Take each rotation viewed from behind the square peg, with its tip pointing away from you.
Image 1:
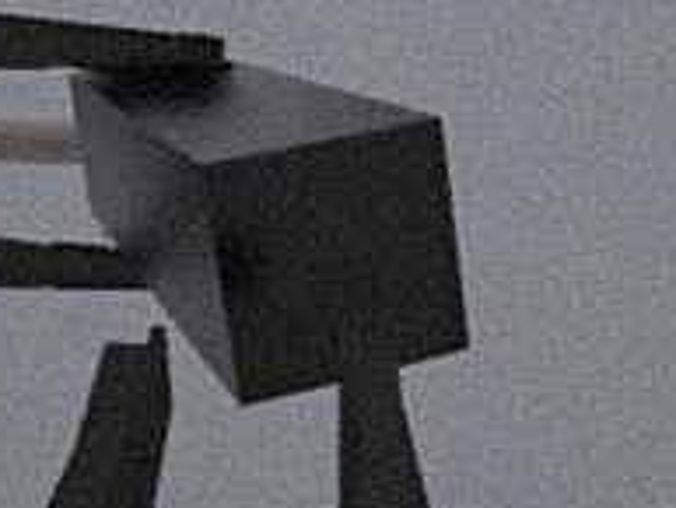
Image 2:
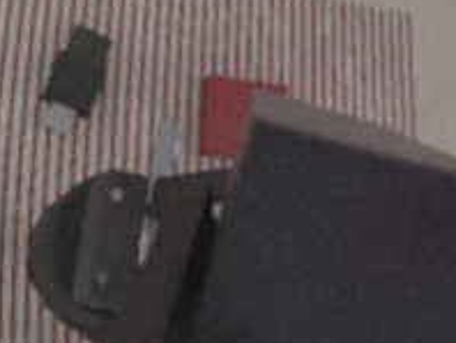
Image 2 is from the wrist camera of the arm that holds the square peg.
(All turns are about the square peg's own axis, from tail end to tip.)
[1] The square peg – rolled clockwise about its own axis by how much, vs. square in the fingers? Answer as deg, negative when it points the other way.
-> 16

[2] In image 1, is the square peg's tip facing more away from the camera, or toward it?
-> Toward

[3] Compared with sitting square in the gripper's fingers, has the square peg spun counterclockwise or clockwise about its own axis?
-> Clockwise
